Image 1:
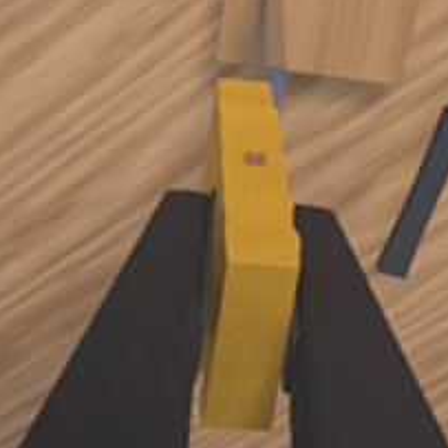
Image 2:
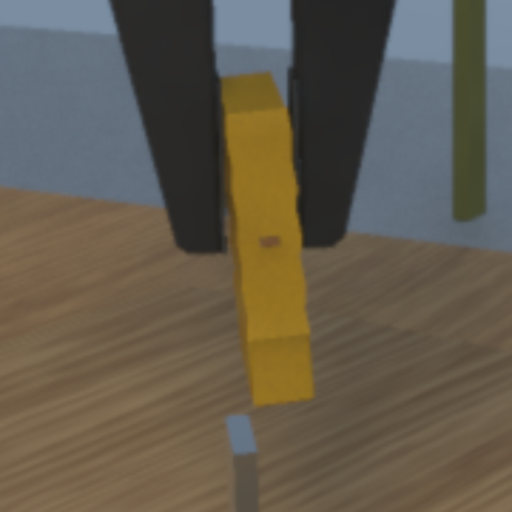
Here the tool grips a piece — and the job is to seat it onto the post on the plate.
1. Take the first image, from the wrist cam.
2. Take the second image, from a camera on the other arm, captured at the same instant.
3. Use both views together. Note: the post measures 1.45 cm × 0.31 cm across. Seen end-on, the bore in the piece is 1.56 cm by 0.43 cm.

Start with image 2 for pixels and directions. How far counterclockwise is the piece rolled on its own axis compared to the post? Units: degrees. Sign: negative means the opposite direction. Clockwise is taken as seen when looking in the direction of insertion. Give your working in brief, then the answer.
Across its leading end, its midline runs from [247, 380] to [307, 373]
Matched to the post, that would run from [247, 380] to [307, 373]
So it's rolled about 0°
Answer: 0
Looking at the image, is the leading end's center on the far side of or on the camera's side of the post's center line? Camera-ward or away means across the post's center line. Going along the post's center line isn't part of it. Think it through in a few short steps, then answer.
Image 2: leading end at [277, 377], post at [240, 433]
Image 1: leading end at [235, 138], post at [270, 108]
Let g be the gap along the axis, d the offset away from image 2's camera, and s the offset to the right in image 2
s ≈ 5.1 mm
In image 2 it looks 7.3 mm out along the axis: 0.94 g + 0.35 d = 7.3
In image 1 it looks 4.3 mm out along the axis: 0.53 g + 0.82 d - 0.2 s = 4.3
Solving: g = 7.0 mm, d = 1.9 mm
Answer: Far side
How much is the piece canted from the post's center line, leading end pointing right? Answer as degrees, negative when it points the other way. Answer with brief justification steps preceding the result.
Leading end at [277, 377]
30 mm back along its center line: [256, 160]
If it were straight, that would be at [270, 156]
The difference has a component of 15.1 px left
At about 7.79 px/mm, that's 15.1 / 7.79 = 1.9 mm
Its back end leans asin(1.9 / 30) = 4° that way, so its leading end points right
Answer: 4
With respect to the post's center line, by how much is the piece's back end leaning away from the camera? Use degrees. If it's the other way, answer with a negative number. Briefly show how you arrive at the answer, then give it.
If it were straight, the piece would be seen about 71° from end-on
It's seen about 68° from end-on
Its back end leans 71 - 68 = 3° towards the camera, so its leading end points away from the camera
Answer: -3
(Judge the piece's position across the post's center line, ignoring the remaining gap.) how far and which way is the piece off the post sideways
5.1 mm right
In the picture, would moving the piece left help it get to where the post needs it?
Yes
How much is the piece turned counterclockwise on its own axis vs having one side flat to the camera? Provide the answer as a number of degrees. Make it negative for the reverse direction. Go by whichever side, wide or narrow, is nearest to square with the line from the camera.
4
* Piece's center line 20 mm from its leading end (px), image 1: [241, 227]
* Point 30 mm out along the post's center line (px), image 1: [272, 244]
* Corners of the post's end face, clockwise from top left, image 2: [225, 416], [248, 414], [257, 452], [233, 453]
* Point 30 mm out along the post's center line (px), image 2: [233, 215]
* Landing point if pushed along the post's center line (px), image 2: [278, 427]
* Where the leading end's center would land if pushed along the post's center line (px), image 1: [236, 111]
